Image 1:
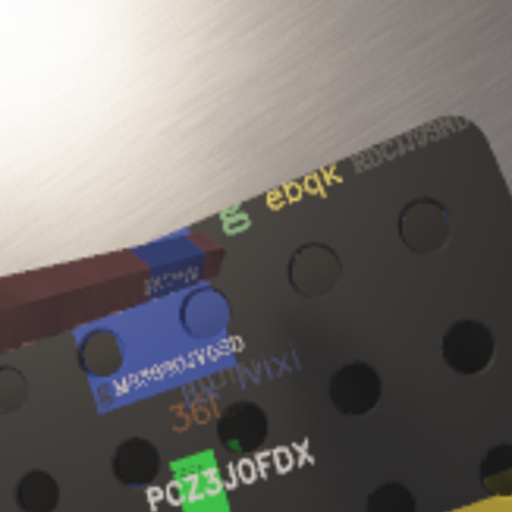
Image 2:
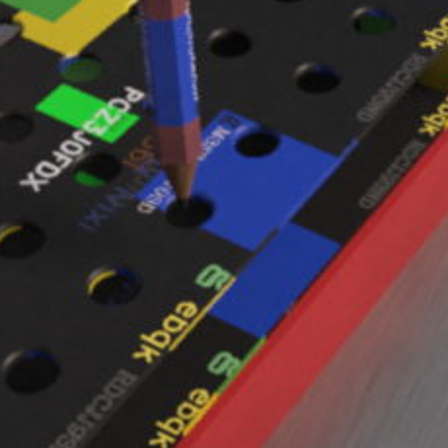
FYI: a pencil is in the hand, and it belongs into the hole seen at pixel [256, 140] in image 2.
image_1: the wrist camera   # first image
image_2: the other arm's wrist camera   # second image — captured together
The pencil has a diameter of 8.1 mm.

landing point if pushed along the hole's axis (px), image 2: [190, 254]
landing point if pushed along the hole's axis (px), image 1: [236, 259]
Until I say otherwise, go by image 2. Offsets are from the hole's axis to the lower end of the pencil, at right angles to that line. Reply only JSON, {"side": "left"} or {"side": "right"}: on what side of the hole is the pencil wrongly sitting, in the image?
{"side": "left"}
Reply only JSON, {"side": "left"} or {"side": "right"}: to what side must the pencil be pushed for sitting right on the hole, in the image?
{"side": "right"}
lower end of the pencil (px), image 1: [223, 251]
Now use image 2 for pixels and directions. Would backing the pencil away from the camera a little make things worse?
No
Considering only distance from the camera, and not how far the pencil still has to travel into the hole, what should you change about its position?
Move it farther from the camera
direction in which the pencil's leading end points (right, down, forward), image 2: [0.00, 0.89, 0.46]
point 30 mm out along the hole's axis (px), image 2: [245, 16]
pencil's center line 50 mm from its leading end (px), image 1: [72, 295]
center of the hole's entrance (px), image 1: [101, 354]
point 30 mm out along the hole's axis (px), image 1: [34, 351]
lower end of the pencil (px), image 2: [183, 208]
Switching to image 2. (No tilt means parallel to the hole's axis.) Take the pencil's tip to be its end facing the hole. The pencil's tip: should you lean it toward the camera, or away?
away
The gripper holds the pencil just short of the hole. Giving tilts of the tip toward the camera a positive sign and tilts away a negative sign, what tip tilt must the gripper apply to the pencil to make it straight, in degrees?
-15°
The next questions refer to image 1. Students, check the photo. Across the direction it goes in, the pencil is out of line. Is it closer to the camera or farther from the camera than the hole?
Closer
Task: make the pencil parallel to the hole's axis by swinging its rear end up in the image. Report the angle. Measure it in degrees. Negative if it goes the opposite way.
14
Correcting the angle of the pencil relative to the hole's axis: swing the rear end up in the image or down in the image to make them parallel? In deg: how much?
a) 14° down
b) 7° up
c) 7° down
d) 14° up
d
